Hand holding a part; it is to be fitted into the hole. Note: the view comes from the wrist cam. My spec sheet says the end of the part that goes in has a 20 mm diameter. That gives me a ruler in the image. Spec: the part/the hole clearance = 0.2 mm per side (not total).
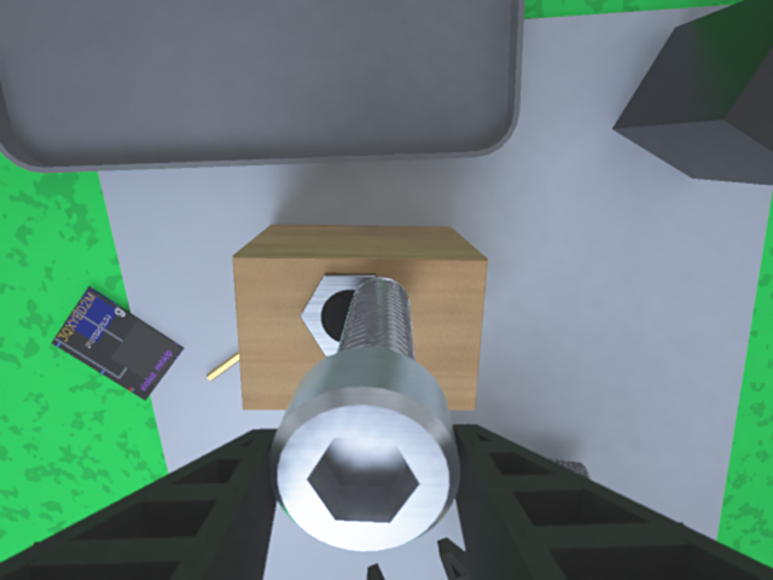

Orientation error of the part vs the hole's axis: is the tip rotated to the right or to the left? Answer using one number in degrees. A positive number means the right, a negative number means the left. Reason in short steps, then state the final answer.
Tip at (380, 303)
50 mm back along its center line: (374, 369)
If it were straight, that would be at (388, 370)
The difference has a component of 14.5 px to the left
At about 4.21 px/mm, that's 14.5 / 4.21 = 3.4 mm
Its tail end leans asin(3.4 / 50) = 4° that way, so its tip points to the right
So: 4

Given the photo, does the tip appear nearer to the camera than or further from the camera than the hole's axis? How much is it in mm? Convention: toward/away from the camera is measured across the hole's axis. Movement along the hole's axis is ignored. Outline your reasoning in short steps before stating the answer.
Tip at (380, 303), hole at (349, 317)
Gap along the axis ≈ 3.0 mm
Pushed straight in, it lands at (380, 301)
Its miss has a component of 15.8 px nearer to the camera
Scale that way ≈ 2.73 px/mm
Offset = 15.8 / 2.73 = 5.8 mm
So: 5.8 mm nearer

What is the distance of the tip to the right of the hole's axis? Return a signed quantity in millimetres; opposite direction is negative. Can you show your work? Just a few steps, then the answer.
Tip at (380, 303), hole at (349, 317)
Gap along the axis ≈ 3.0 mm
Pushed straight in, it lands at (380, 301)
Its miss has a component of 30.9 px to the right
Scale that way ≈ 2.88 px/mm
Offset = 30.9 / 2.88 = 10.7 mm
So: 10.7

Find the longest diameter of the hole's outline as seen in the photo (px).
59

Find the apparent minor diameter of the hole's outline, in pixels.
55

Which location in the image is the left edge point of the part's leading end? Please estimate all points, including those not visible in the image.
(354, 303)

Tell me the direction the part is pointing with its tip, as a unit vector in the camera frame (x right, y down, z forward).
[0.03, -0.28, 0.96]
